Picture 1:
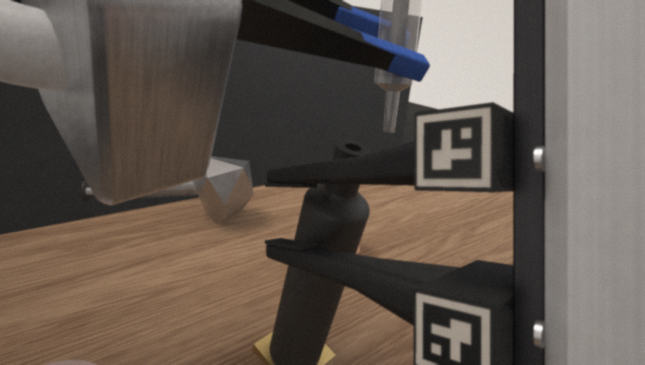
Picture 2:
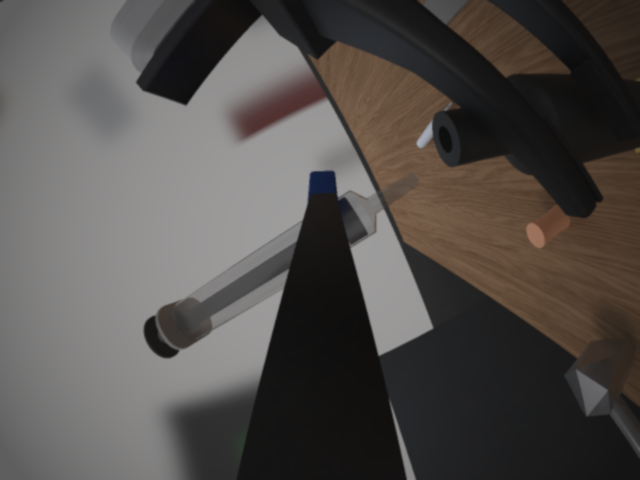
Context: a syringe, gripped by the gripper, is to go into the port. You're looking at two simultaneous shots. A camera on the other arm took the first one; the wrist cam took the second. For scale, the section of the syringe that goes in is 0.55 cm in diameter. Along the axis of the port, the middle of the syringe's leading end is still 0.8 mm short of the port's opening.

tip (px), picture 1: (388, 131)
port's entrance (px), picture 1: (353, 147)
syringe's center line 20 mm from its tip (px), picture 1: (393, 81)
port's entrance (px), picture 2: (445, 139)
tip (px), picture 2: (415, 178)
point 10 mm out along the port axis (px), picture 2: (403, 148)
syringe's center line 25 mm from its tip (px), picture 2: (346, 221)
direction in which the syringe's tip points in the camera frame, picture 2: [0.84, -0.53, -0.11]
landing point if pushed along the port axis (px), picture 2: (417, 178)
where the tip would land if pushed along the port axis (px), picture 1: (388, 133)
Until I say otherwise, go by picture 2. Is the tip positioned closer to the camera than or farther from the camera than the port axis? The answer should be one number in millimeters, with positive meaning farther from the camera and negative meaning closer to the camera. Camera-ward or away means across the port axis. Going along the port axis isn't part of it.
25.9
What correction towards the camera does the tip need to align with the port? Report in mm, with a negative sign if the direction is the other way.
25.9
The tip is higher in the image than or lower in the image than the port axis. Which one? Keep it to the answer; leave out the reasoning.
lower
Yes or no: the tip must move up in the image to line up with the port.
yes
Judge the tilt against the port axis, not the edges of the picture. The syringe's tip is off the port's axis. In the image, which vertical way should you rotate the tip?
Down
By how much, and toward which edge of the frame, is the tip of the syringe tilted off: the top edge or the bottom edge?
16° toward the top edge
